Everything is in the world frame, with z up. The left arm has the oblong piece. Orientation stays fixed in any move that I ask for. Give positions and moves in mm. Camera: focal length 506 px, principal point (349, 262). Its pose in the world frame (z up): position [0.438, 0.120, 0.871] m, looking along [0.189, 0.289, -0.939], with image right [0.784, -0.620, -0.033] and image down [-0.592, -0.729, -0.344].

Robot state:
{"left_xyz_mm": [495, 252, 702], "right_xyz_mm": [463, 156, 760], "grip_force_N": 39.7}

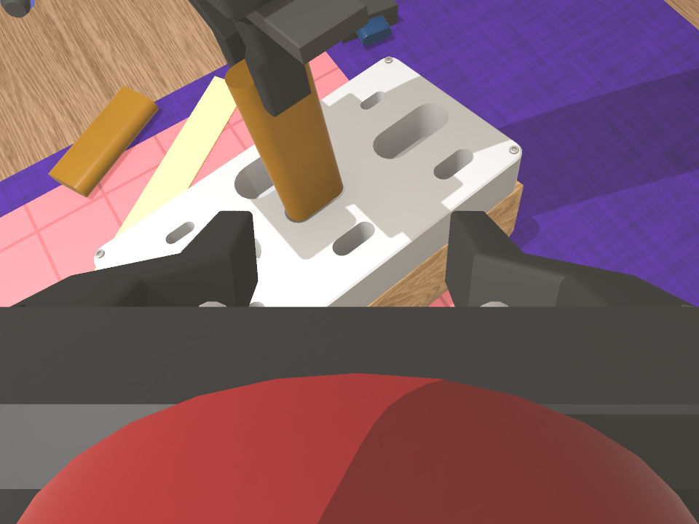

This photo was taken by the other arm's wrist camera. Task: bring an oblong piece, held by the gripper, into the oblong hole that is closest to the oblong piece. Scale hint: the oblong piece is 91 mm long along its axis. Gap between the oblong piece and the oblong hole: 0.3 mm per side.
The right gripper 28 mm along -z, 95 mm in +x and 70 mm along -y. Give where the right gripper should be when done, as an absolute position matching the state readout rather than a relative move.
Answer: [558, 86, 732]
